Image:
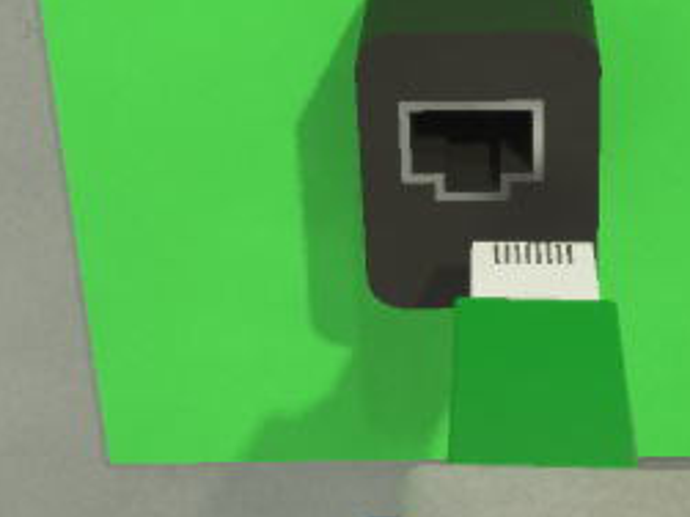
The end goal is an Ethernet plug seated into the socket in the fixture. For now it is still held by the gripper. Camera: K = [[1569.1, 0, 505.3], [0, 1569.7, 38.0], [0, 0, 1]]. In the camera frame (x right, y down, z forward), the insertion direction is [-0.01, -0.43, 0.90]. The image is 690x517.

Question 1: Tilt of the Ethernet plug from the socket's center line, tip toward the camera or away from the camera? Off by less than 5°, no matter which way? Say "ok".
ok
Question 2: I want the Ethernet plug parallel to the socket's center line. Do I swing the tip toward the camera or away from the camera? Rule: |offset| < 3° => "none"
none
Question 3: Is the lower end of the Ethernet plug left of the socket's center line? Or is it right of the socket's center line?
Right
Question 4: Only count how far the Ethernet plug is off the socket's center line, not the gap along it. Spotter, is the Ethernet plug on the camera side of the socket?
No
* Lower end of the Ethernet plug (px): [530, 270]
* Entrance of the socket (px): [471, 141]
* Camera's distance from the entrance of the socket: 15.6 cm
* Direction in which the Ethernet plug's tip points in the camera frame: [-0.02, -0.43, 0.90]
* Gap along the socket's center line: 7.9 mm
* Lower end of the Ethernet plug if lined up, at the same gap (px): [470, 182]
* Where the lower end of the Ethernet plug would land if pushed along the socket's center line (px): [529, 226]
